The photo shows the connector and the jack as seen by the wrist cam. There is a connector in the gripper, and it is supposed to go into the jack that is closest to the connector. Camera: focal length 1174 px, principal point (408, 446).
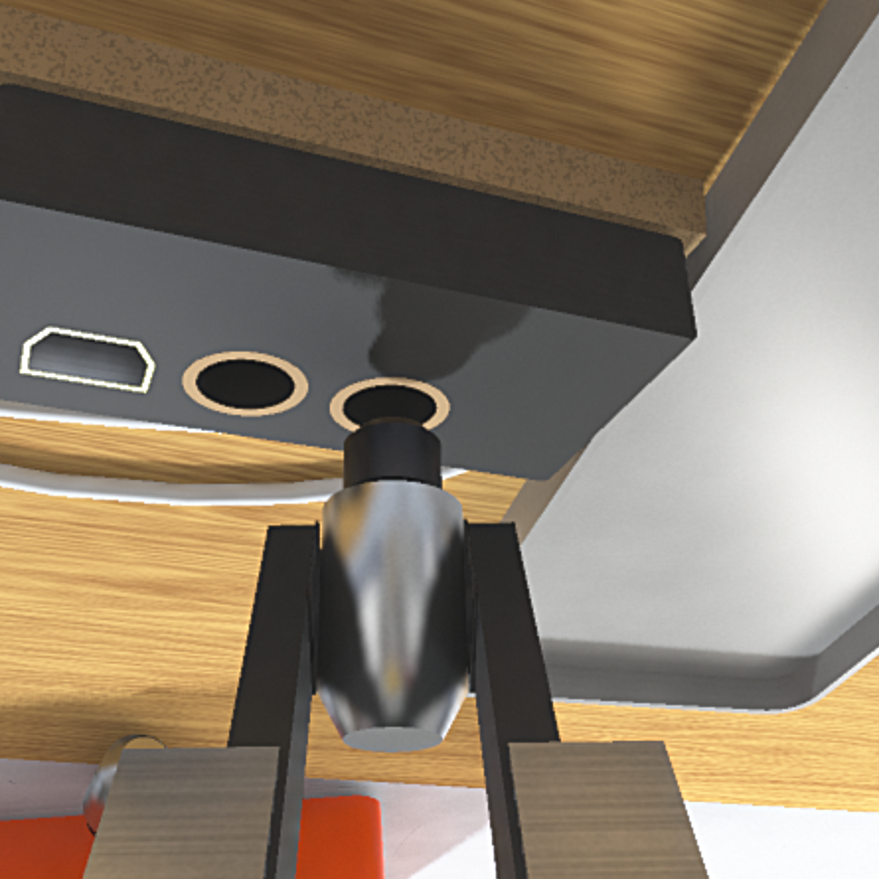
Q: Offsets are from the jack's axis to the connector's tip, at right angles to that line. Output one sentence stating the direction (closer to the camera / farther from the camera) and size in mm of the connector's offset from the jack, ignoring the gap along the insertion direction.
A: The connector is 5.4 mm closer to the camera.
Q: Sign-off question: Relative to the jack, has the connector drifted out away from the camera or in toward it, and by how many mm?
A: In toward the camera, 5.4 mm
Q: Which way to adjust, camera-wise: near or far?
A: Far.
